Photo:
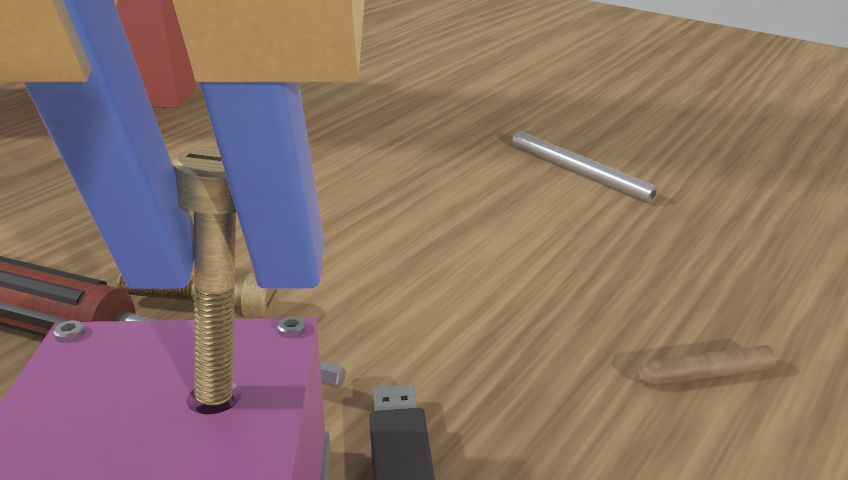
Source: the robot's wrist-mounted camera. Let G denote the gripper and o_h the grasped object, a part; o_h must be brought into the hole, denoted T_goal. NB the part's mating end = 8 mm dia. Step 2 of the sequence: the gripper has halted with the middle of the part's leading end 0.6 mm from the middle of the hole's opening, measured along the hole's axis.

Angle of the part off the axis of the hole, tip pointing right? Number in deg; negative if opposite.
-7.1

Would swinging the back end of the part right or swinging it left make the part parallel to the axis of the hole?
left

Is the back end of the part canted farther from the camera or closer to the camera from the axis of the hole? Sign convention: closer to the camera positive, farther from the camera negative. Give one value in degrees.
-0.1

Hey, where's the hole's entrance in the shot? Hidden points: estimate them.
(214, 397)

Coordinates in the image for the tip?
(213, 394)

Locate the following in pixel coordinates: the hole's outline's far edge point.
(212, 385)

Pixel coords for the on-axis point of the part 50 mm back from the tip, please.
(215, 176)

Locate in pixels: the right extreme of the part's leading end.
(232, 393)

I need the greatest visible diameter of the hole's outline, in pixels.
40 px

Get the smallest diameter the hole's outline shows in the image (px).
23 px

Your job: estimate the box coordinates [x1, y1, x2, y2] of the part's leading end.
[195, 384, 232, 405]

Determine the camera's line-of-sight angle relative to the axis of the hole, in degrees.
53.1 degrees

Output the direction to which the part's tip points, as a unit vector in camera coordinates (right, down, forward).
[-0.12, 0.90, 0.42]

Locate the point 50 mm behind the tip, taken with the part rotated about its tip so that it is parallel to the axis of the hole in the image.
(181, 178)

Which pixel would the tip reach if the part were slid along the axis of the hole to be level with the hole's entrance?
(214, 397)

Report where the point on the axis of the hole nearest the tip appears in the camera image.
(213, 394)
